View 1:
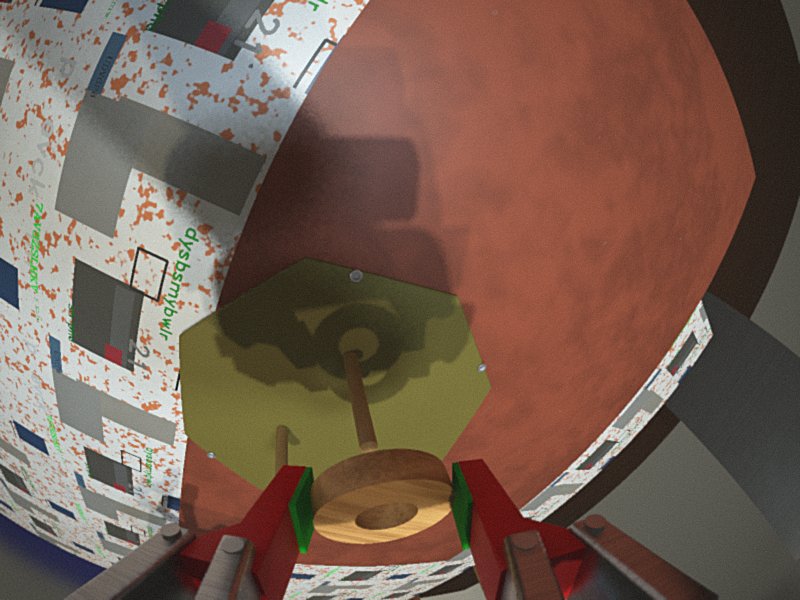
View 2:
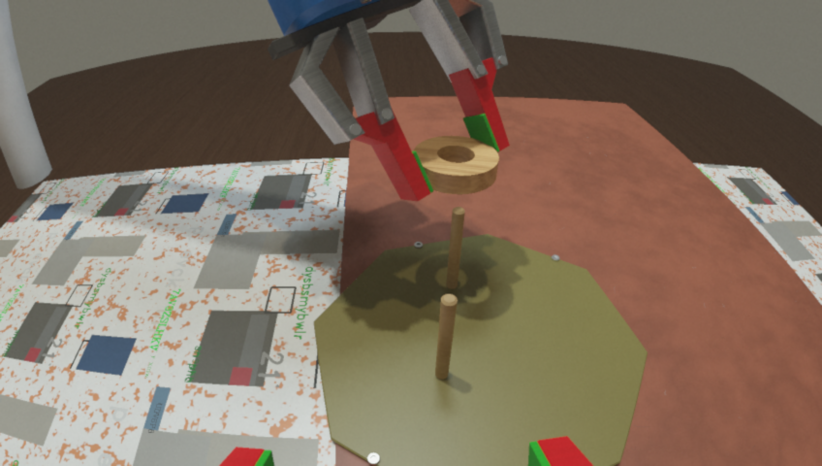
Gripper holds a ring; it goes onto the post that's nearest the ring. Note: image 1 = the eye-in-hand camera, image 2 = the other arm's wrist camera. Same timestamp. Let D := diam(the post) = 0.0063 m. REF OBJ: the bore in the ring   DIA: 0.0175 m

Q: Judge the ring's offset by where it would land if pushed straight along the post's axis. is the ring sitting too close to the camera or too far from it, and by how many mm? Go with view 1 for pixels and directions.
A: too close to the camera, 4.8 mm
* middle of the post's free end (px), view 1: (369, 449)
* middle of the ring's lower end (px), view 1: (379, 488)
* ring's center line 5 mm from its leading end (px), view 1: (383, 503)
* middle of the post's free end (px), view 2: (458, 209)
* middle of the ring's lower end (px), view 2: (454, 172)
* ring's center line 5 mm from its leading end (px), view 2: (455, 162)
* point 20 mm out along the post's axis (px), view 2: (461, 173)
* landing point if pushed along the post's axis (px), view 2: (452, 204)
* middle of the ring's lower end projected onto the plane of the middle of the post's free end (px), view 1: (368, 441)
